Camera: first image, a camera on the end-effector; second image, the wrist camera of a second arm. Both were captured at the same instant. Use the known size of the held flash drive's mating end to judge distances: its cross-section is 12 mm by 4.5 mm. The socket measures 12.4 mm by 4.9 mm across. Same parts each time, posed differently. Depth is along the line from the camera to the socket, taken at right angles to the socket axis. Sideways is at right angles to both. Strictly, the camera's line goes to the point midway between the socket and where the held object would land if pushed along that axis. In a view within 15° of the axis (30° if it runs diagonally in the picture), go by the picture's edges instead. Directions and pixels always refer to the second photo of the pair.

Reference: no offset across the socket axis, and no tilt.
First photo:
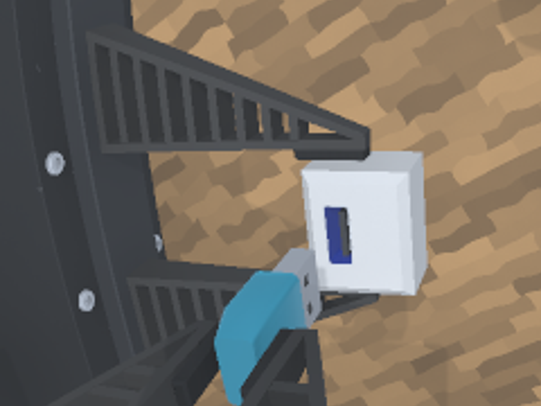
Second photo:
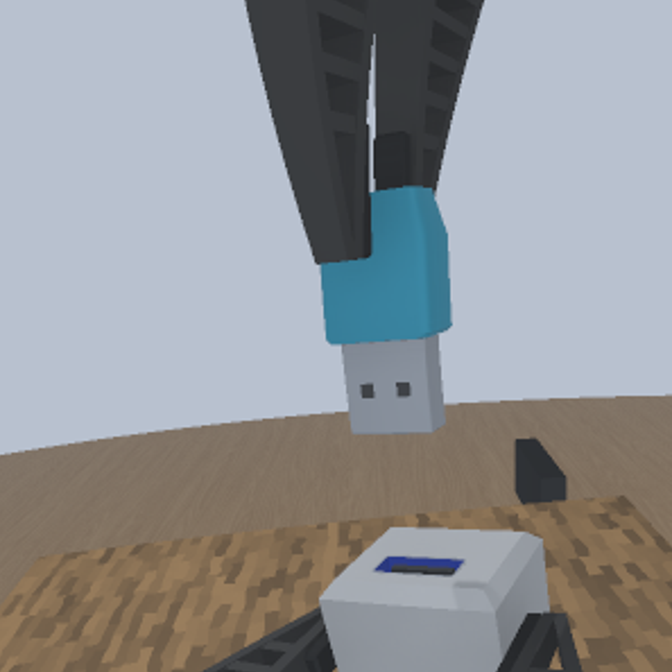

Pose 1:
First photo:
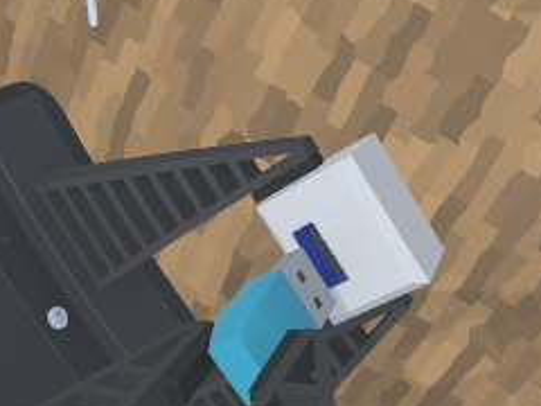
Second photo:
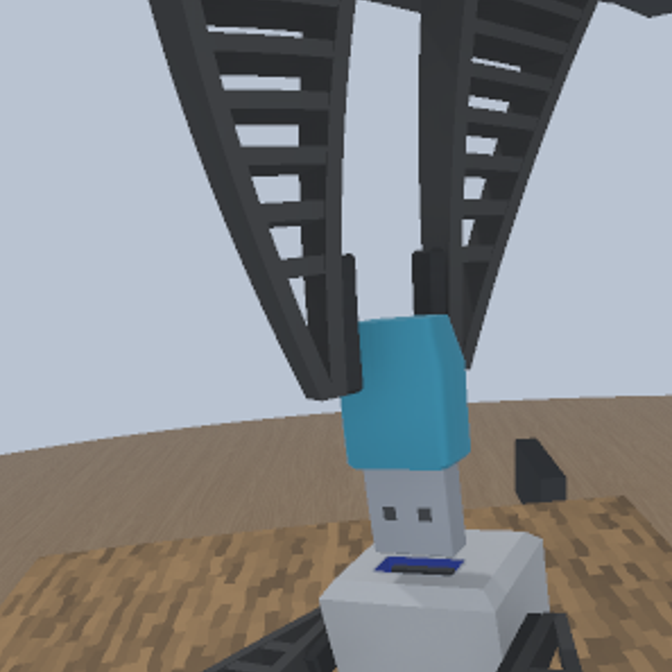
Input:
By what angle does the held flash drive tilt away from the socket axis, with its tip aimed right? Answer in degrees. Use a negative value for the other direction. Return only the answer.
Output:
-1

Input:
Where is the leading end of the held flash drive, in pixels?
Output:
(420, 549)

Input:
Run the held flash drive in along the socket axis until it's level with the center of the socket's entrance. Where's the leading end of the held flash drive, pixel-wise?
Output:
(424, 573)

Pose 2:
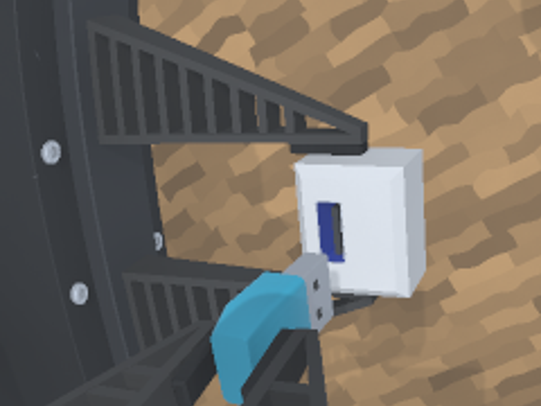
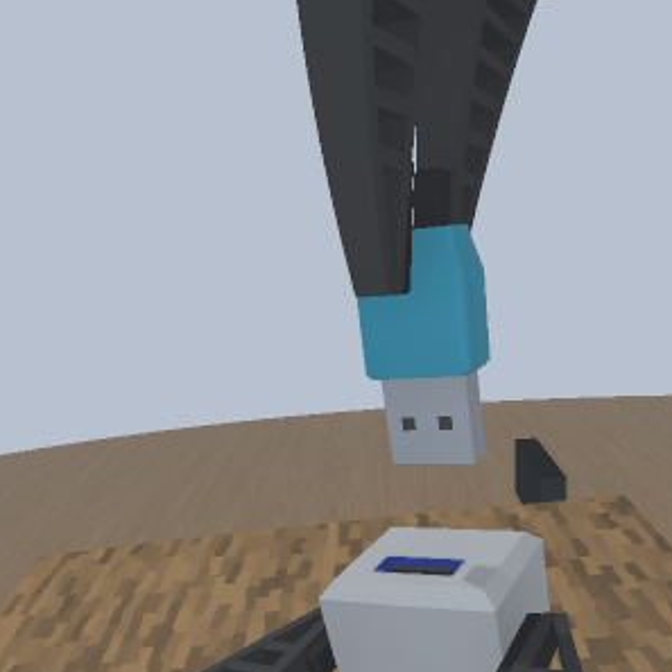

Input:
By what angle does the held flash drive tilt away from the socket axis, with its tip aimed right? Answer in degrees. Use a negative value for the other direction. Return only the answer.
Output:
1

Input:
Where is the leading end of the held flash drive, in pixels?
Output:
(439, 459)

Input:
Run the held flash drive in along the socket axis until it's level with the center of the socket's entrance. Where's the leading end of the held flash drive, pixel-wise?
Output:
(452, 557)

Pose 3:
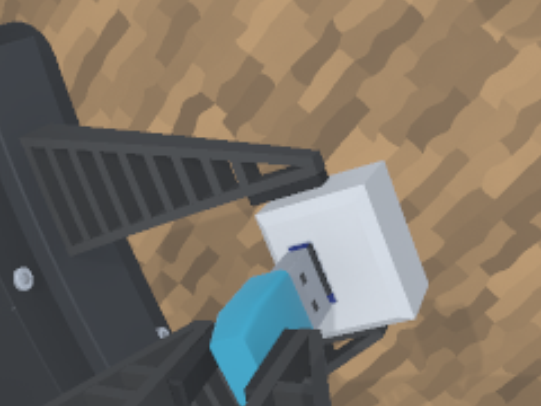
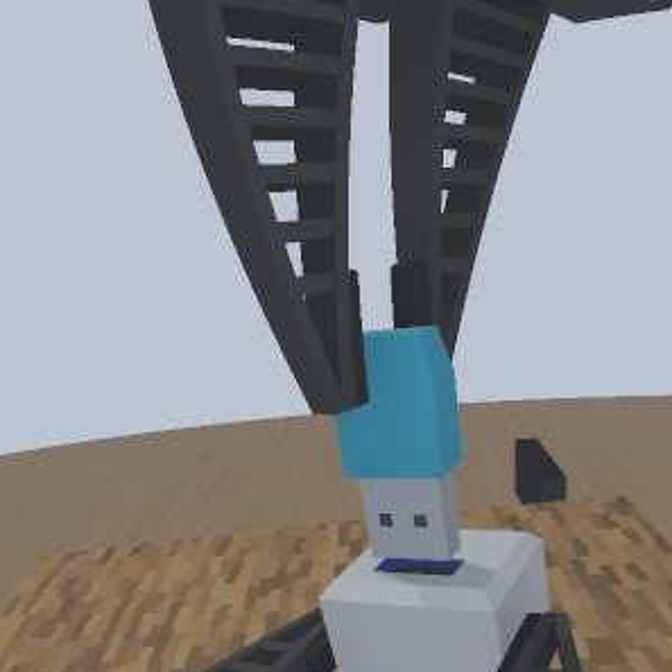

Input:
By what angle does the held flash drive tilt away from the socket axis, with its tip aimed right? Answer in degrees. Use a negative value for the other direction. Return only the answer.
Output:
0

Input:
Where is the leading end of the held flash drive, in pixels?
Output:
(416, 553)

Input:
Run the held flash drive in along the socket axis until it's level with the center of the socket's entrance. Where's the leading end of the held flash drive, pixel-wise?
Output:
(418, 565)

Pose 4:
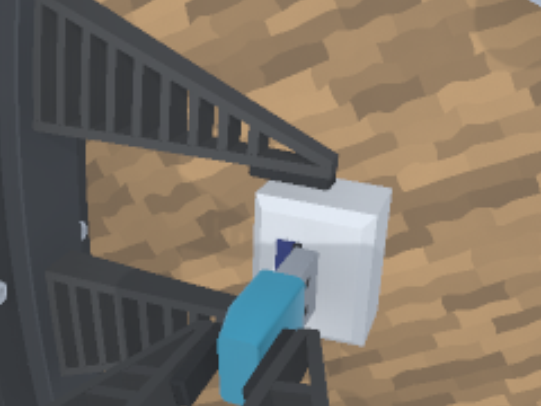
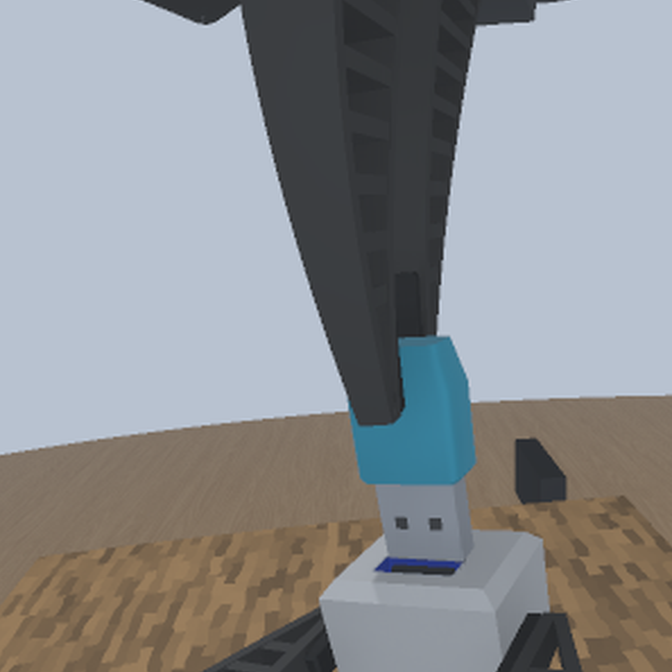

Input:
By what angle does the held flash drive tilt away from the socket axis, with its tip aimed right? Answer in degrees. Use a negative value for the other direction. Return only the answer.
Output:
1

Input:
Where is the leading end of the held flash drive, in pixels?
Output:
(431, 553)

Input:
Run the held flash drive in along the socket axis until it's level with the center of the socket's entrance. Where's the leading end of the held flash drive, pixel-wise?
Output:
(431, 555)

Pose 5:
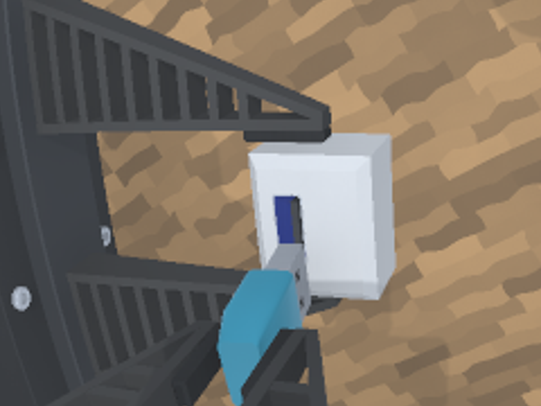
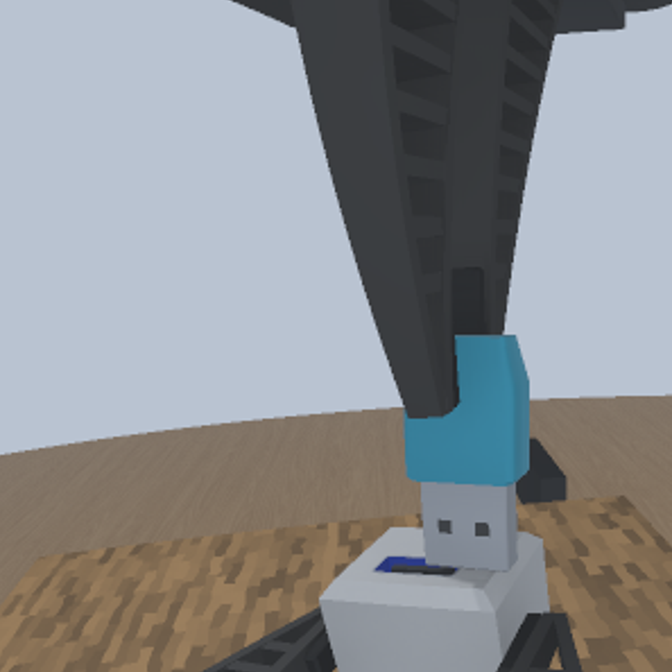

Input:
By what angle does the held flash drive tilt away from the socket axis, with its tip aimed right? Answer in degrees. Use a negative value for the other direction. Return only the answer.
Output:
-5

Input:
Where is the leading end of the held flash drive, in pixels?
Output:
(471, 563)

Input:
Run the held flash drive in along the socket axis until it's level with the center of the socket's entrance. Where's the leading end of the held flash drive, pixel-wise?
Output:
(472, 567)
